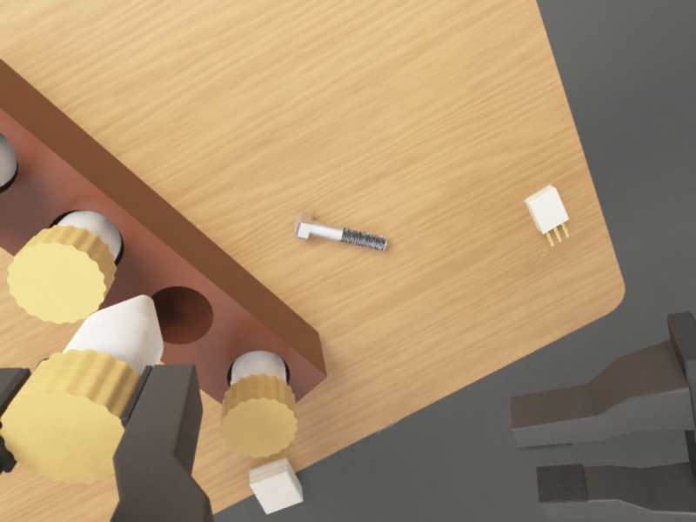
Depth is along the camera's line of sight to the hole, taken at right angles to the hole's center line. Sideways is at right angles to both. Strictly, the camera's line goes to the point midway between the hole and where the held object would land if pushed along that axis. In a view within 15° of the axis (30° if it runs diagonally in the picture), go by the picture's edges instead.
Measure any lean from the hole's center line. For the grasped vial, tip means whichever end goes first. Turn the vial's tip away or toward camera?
away
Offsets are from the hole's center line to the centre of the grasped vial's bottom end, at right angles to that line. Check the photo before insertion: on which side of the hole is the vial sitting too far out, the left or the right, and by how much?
The left, 10 mm
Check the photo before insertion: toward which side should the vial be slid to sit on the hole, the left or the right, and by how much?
The right, 10 mm
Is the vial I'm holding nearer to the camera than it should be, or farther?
It's nearer than it should be.
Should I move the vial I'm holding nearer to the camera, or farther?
I should move it farther.
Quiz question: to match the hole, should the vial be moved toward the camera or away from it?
Away from it
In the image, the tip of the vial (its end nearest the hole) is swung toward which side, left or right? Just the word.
right
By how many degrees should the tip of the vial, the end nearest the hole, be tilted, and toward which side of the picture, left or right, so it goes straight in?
6° to the left
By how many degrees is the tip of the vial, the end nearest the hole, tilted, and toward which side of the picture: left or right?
6° to the right
